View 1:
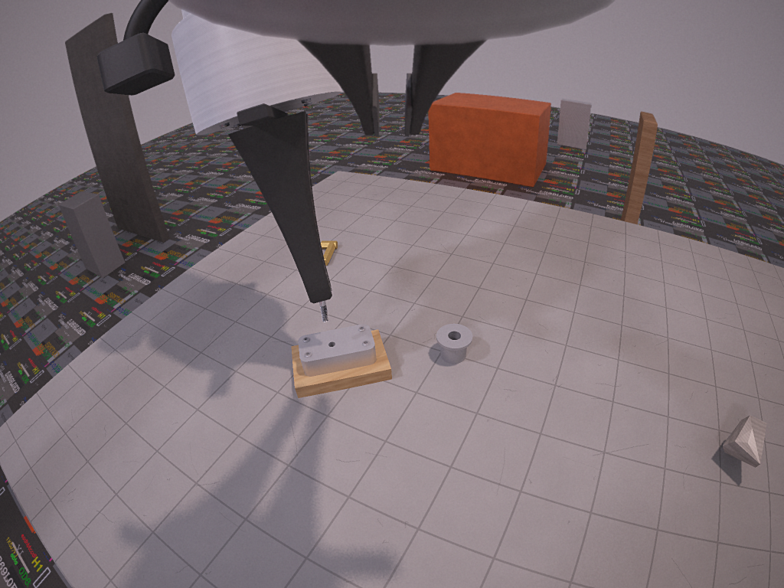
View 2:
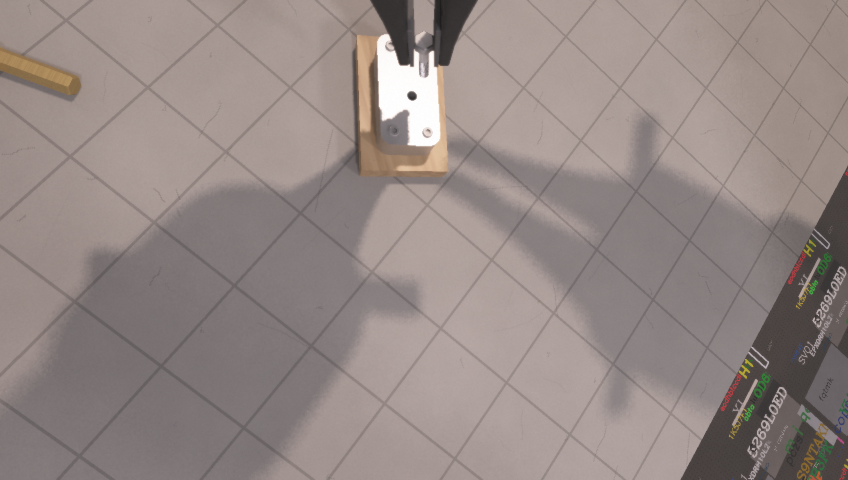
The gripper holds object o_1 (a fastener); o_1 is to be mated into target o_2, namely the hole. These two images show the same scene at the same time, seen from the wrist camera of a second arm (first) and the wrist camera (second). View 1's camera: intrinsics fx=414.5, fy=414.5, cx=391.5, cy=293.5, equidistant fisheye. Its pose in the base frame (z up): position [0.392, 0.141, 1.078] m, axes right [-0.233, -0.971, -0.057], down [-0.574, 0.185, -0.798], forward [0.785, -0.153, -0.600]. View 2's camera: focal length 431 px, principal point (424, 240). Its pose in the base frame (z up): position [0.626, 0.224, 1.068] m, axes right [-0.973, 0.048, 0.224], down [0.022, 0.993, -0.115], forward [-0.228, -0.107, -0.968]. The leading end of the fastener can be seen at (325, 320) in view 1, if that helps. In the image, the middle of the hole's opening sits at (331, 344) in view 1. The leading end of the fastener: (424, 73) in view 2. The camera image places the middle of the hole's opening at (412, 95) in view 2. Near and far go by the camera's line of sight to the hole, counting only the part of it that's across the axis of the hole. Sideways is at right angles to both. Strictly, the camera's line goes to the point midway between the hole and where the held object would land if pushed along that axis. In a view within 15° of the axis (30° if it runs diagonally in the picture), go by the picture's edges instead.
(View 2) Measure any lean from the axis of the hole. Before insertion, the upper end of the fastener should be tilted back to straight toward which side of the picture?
Right
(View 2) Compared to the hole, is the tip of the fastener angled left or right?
Right.
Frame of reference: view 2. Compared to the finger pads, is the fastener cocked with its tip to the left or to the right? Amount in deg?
0 degrees
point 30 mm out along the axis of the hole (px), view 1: (324, 307)
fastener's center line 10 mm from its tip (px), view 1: (323, 305)
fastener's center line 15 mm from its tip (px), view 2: (424, 50)
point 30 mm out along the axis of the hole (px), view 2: (428, 58)
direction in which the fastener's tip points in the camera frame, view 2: [0.00, 0.13, 0.99]
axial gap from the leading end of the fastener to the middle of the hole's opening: 20.6 mm
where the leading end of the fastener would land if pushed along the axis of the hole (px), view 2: (413, 97)
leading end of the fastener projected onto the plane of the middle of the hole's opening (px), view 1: (330, 345)
